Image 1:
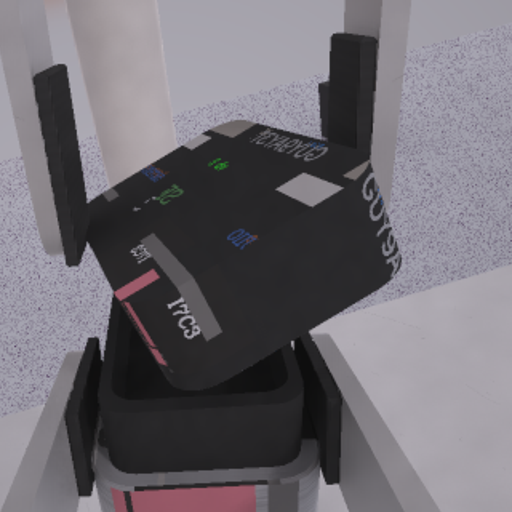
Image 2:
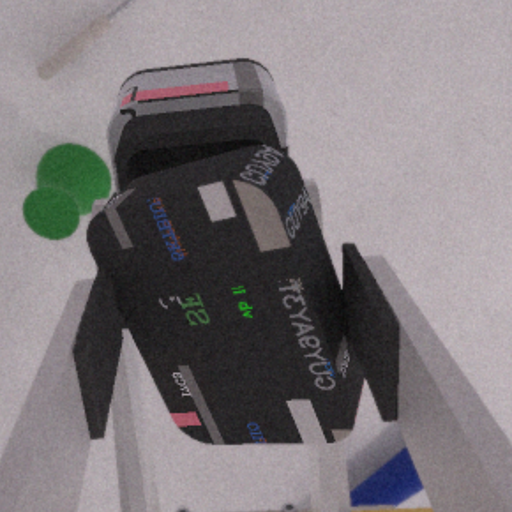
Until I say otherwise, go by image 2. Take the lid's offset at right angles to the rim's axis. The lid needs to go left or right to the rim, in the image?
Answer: Left
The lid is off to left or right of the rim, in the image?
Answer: Right
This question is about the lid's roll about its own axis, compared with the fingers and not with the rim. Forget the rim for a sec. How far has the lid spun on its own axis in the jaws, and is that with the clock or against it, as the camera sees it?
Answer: 17 degrees against the clock
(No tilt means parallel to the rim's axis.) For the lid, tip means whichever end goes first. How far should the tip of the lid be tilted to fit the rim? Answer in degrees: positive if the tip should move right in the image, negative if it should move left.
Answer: -21°
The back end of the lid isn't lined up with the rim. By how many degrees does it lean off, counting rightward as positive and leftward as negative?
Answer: -21°
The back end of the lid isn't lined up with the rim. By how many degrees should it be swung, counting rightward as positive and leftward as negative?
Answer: +21°
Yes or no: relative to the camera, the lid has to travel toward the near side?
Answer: Yes
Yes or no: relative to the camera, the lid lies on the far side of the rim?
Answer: Yes
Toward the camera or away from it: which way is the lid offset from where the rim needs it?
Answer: Away
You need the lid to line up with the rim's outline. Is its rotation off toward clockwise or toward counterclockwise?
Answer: It's off toward counterclockwise.
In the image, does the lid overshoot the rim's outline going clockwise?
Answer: No.
